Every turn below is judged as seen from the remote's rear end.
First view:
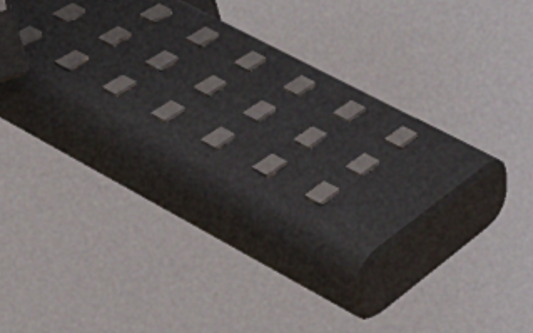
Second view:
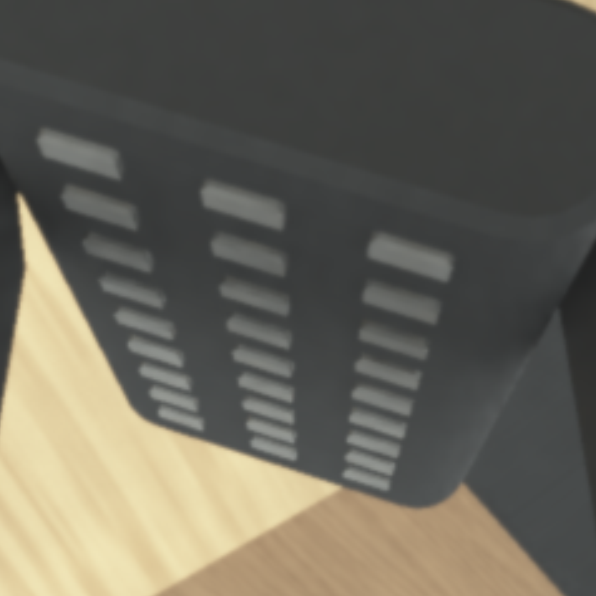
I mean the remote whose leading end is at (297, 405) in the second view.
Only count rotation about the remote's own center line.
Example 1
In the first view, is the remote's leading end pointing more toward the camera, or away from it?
Toward

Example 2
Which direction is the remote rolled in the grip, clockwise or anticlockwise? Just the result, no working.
Clockwise
